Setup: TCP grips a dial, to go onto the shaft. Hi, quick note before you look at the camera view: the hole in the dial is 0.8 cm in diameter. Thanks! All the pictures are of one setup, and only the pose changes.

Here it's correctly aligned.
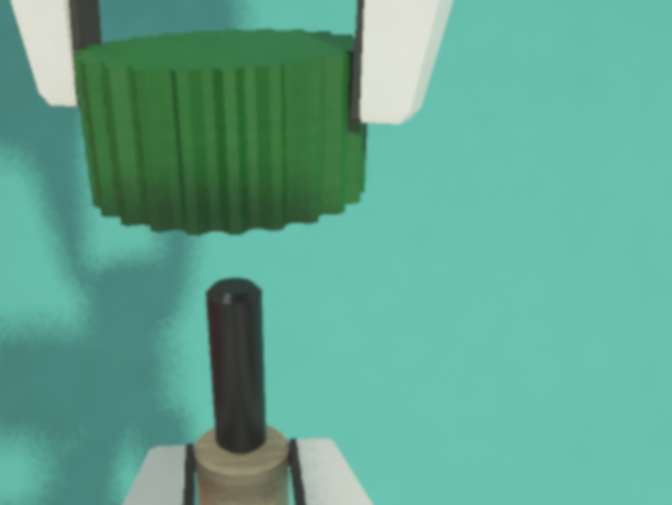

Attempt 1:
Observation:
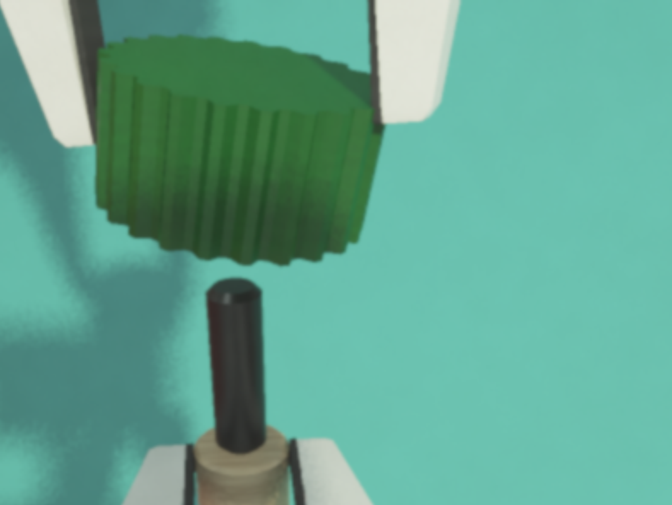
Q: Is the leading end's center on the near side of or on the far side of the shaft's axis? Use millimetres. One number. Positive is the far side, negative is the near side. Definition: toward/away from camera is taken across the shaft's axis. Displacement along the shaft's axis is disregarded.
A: 0.0
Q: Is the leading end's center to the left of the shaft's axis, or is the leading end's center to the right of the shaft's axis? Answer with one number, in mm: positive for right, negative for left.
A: 0.1

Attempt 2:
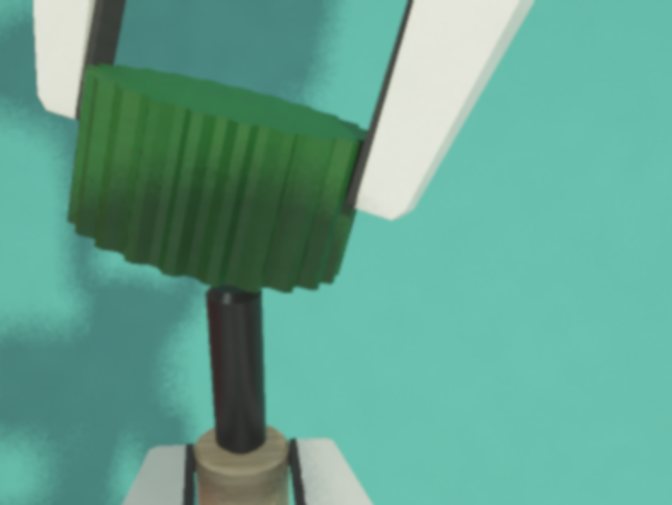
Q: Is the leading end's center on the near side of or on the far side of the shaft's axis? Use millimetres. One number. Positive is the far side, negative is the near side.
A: -4.3
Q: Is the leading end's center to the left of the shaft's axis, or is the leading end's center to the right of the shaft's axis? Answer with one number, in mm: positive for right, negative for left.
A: -3.1
